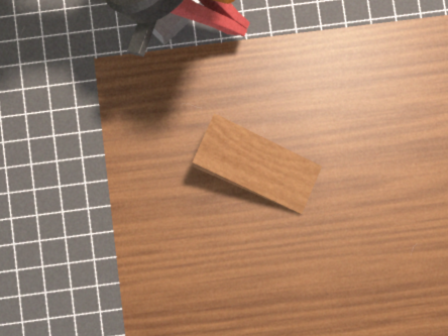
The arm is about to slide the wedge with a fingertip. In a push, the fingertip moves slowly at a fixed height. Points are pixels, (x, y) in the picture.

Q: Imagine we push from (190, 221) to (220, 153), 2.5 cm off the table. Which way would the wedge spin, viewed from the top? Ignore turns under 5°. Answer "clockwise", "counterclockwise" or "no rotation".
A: clockwise
